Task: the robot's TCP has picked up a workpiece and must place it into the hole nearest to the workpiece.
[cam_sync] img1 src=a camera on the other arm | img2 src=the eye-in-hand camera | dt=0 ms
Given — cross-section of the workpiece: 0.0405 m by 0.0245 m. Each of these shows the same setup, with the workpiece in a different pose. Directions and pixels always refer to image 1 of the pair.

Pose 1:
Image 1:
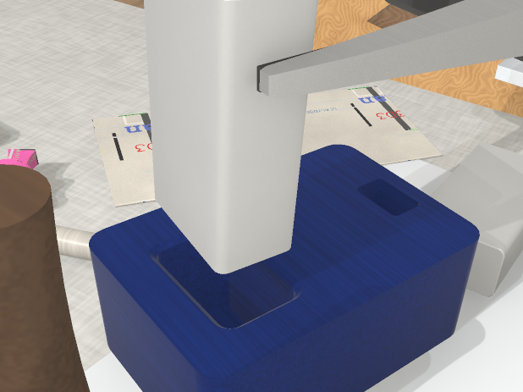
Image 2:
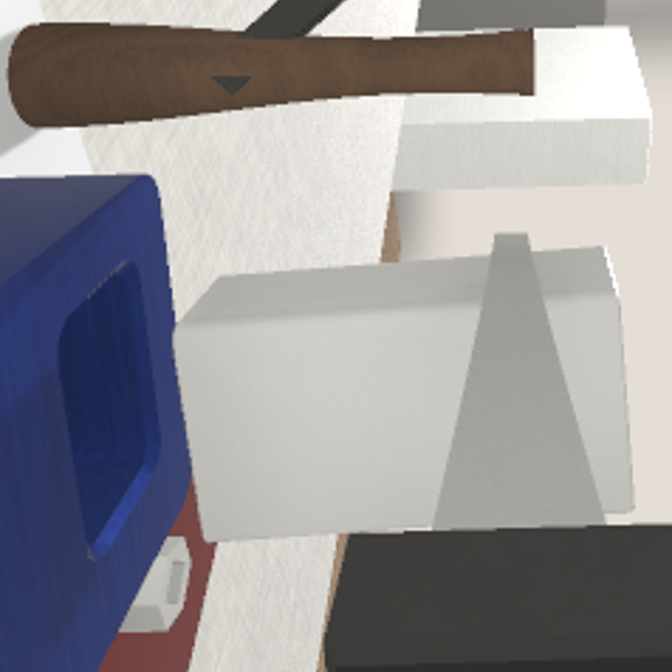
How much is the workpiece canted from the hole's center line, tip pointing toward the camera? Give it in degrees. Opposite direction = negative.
-2
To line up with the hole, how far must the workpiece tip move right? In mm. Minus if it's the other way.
0.4
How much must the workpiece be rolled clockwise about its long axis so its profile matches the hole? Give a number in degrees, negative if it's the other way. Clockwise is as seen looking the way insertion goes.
-4
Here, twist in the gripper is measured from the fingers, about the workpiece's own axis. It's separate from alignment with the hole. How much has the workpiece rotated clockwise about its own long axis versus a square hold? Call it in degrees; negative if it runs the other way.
4
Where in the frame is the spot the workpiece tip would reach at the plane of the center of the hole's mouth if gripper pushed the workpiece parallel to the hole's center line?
(222, 268)

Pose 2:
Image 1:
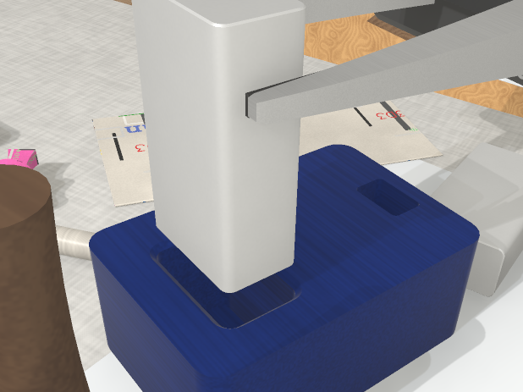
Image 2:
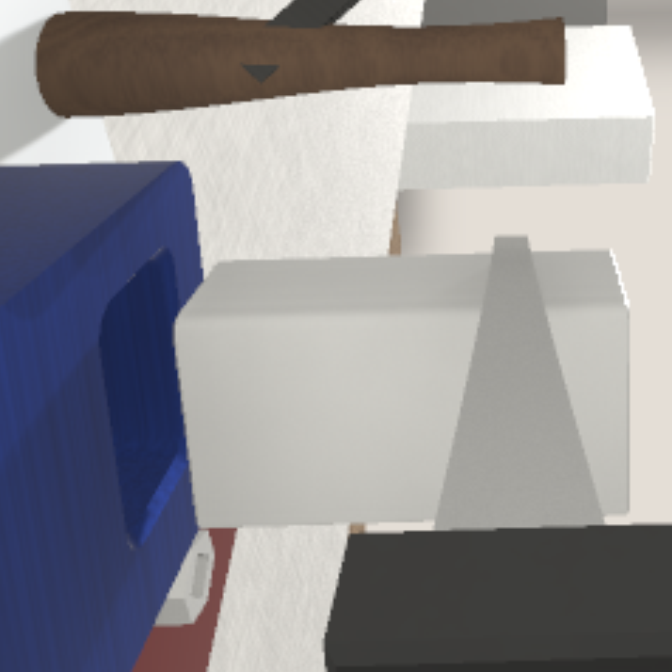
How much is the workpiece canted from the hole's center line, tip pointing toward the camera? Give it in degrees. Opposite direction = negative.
0
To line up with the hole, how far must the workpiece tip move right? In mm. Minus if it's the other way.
0.0
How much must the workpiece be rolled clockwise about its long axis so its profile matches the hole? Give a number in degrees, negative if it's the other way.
0
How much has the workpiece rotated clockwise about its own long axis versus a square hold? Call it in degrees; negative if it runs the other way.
0
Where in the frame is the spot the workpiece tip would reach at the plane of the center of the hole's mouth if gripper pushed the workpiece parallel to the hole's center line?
(224, 269)

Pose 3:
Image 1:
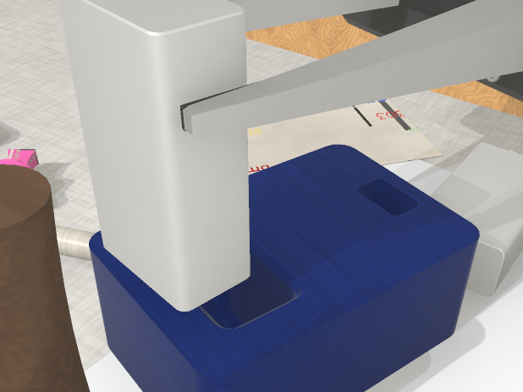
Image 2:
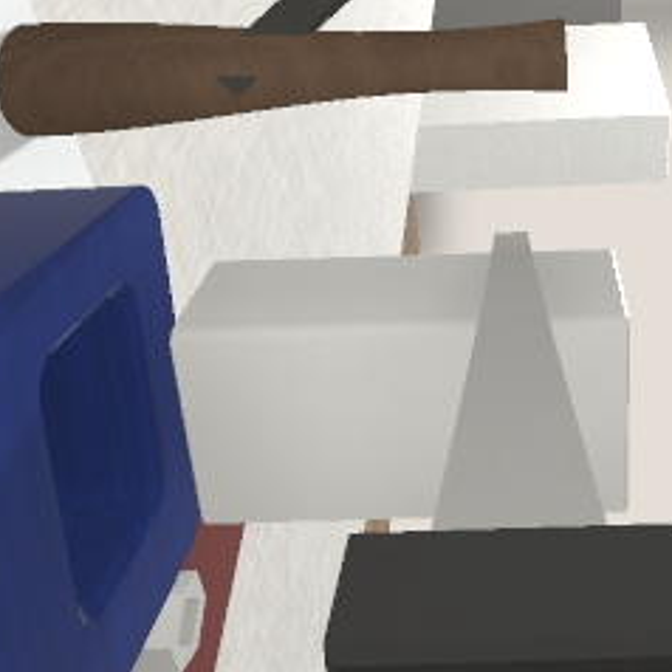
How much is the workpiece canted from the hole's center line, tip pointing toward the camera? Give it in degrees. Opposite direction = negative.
1
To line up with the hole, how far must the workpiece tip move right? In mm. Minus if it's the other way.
14.0
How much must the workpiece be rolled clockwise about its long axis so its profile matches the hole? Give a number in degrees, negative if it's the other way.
5
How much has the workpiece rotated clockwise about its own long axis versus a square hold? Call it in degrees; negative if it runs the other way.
-5
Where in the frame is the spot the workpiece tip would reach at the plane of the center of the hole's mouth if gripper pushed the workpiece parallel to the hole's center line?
(178, 287)
